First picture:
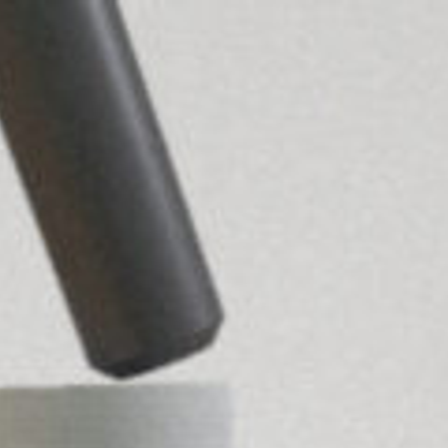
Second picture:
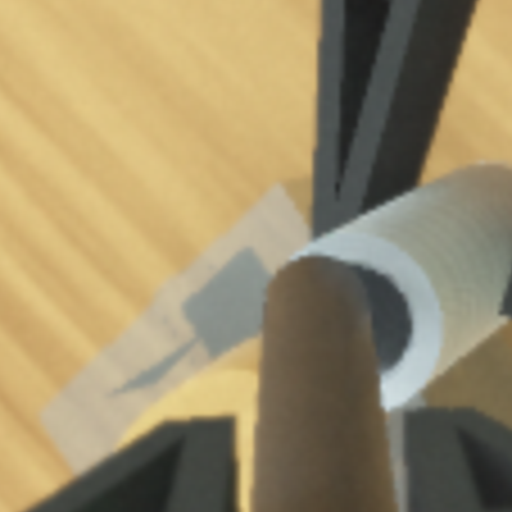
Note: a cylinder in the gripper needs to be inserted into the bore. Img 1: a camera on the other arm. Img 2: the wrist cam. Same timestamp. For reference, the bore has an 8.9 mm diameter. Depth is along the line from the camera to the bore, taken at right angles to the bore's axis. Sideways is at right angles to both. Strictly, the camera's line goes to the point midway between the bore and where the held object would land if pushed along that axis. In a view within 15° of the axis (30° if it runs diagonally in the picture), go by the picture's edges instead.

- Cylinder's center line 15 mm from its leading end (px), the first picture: (66, 86)
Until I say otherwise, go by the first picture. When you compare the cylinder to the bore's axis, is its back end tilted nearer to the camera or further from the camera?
Nearer
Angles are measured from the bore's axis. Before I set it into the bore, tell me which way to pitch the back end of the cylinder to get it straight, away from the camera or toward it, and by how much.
Away from the camera by 5.9°
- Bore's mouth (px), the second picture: (354, 324)
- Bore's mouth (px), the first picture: (109, 384)
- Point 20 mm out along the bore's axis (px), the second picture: (264, 382)
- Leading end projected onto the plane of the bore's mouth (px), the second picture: (320, 301)
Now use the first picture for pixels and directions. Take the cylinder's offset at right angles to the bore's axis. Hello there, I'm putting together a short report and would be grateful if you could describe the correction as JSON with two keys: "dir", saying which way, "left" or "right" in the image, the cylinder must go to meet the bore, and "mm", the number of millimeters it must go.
{"dir": "left", "mm": 3}
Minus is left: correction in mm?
-3 mm
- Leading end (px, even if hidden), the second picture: (316, 303)
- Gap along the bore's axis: 1 mm
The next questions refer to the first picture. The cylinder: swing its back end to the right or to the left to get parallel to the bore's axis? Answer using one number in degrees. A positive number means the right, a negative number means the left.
18.7
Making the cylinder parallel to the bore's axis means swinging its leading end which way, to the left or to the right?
Left
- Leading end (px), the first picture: (164, 362)
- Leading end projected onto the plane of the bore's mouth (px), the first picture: (165, 383)
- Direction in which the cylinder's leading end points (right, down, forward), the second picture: [-0.04, -0.32, 0.95]
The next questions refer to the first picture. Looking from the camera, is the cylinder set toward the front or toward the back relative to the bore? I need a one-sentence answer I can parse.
It is set toward the front.
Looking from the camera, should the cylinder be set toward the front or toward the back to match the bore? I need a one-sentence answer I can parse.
It should be set toward the back.
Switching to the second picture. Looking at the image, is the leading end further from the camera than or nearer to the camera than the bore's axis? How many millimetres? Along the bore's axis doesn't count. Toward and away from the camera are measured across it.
Further, 1 mm
